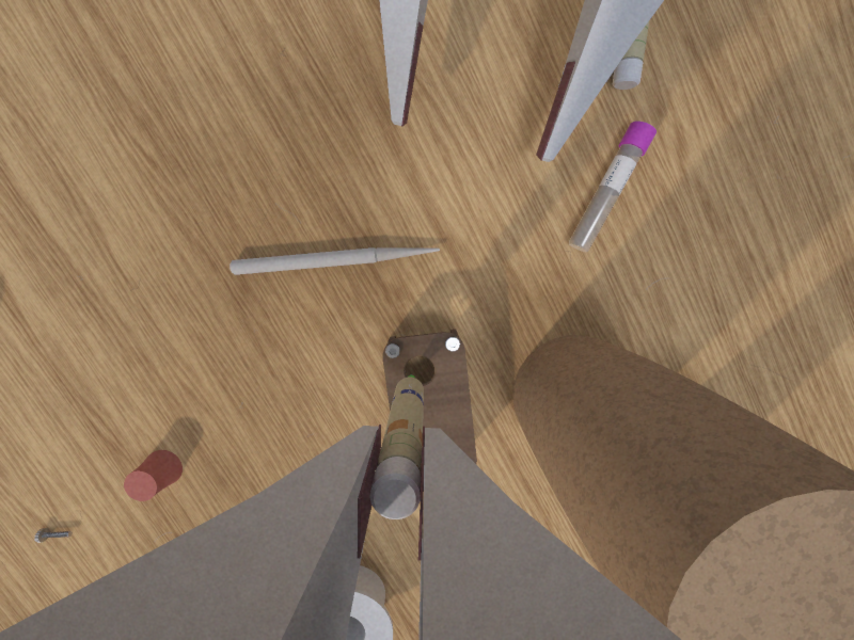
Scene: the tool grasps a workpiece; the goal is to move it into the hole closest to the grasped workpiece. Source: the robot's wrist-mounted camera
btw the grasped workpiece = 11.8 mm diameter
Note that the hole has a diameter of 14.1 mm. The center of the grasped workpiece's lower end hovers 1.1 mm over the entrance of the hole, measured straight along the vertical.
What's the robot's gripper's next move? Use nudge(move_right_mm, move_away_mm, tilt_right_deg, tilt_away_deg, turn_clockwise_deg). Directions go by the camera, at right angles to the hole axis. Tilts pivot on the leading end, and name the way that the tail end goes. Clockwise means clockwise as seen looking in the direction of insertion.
nudge(3.6, -2.2, 0, 0, 0)
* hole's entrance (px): (419, 370)
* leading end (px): (411, 375)
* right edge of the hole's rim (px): (434, 372)
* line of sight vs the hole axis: 16 degrees
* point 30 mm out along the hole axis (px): (418, 391)
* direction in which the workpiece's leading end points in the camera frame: [0.00, -0.16, 0.99]
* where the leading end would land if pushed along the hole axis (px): (411, 374)
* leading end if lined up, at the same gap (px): (419, 371)
